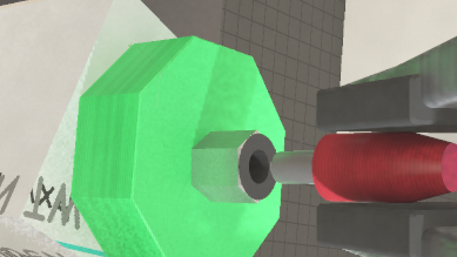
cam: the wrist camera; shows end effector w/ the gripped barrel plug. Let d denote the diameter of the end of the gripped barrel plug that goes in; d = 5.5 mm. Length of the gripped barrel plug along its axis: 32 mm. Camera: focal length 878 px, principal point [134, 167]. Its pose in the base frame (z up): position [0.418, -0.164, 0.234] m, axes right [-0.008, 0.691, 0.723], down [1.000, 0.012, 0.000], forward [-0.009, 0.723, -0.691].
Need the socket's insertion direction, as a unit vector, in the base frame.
[0.00, 0.00, -1.00]
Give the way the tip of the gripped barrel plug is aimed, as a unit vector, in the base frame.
[0.00, 0.05, -1.00]
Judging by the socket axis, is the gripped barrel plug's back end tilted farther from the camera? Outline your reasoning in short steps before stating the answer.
Tip at [277, 167]
30 mm back along its center line: [441, 167]
If it were straight, that would be at [446, 167]
The difference has a component of 4.6 px closer to the camera
At about 2.96 px/mm, that's 4.6 / 2.96 = 1.6 mm
Its back end leans asin(1.6 / 30) = 3° that way, so its tip points farther from the camera
Answer: no
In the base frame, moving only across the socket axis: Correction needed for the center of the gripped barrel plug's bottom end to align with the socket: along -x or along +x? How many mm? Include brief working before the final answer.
Move down in the image ≈ -0.1 mm, along [1.00, 0.01, 0.00]
Move farther from the camera ≈ 5.0 mm, along [-0.01, 1.00, 0.00]
x: -0.1 × 1.0 + 5.0 × -0.01 = -0.2 mm
Answer: -x, 0.2 mm
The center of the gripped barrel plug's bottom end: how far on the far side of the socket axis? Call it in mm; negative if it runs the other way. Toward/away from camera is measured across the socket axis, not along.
-5.0
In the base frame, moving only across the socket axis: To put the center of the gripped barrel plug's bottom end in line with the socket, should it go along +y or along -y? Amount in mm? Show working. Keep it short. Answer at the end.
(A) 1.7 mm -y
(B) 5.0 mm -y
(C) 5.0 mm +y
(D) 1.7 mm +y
Move down in the image ≈ -0.1 mm, along [1.00, 0.01, 0.00]
Move farther from the camera ≈ 5.0 mm, along [-0.01, 1.00, 0.00]
y: -0.1 × 0.01 + 5.0 × 1.0 = 5.0 mm
Answer: C
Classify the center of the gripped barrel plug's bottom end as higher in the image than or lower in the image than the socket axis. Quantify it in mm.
lower, 0.1 mm
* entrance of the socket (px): [258, 166]
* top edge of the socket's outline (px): [258, 149]
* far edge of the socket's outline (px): [268, 166]
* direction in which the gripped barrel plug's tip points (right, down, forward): [-0.69, 0.00, 0.73]
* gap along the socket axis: 7.4 mm
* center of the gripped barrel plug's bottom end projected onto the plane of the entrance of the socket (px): [242, 167]
